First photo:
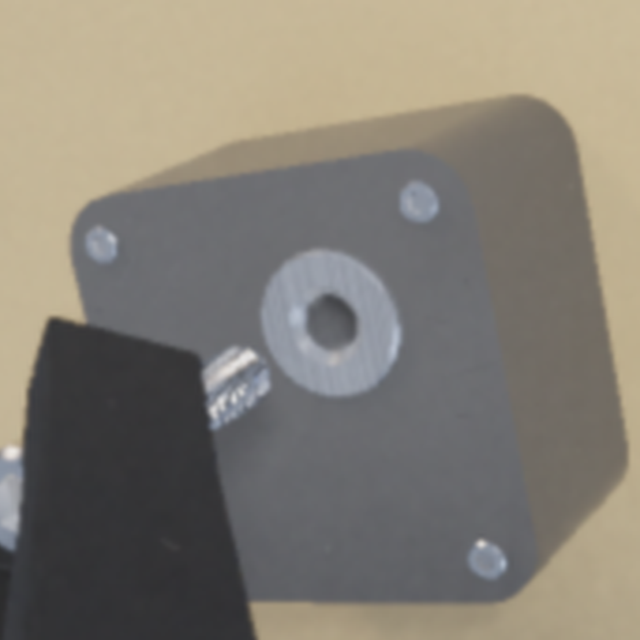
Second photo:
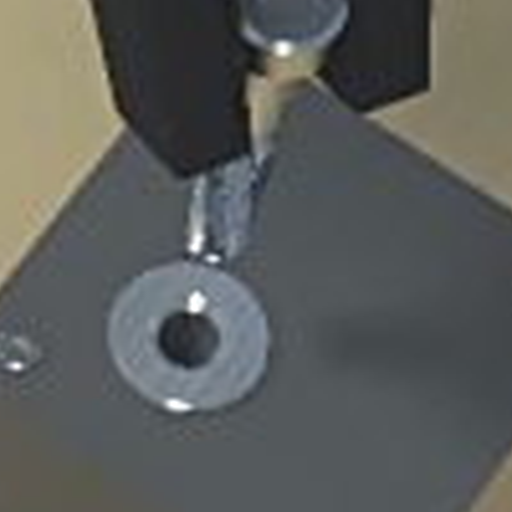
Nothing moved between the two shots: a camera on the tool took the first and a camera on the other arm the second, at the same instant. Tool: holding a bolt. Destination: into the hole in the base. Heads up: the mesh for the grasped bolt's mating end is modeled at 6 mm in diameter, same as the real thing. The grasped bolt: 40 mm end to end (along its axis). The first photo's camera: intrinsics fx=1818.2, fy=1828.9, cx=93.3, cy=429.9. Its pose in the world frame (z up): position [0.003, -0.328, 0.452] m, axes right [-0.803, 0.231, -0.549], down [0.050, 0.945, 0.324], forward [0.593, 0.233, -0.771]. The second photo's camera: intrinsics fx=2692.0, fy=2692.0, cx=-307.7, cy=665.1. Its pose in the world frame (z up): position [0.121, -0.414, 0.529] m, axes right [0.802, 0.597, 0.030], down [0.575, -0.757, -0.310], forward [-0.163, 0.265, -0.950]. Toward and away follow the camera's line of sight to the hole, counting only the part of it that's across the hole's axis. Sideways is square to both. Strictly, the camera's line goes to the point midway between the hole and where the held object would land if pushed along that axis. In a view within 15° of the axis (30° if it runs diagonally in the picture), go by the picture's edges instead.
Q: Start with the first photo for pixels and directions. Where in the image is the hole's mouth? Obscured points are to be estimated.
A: (326, 326)

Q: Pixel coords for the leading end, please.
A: (244, 375)

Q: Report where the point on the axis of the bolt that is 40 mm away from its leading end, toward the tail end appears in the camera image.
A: (19, 504)

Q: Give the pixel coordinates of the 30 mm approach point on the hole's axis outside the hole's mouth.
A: (182, 415)

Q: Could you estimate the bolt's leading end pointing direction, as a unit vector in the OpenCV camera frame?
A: [0.51, -0.28, 0.81]

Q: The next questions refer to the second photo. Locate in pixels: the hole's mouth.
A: (191, 333)

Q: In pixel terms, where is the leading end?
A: (214, 233)

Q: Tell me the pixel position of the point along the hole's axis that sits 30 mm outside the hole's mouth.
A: (260, 190)

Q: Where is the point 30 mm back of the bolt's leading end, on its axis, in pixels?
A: (267, 65)

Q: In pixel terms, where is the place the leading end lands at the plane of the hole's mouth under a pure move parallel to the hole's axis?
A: (170, 330)

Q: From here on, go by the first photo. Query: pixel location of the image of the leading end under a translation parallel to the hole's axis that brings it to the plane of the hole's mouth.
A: (340, 316)

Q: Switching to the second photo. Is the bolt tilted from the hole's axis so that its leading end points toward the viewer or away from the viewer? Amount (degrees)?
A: Away, 2 degrees

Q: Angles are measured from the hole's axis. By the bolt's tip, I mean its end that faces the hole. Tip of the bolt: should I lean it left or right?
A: Left.

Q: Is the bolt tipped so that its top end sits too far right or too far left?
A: left
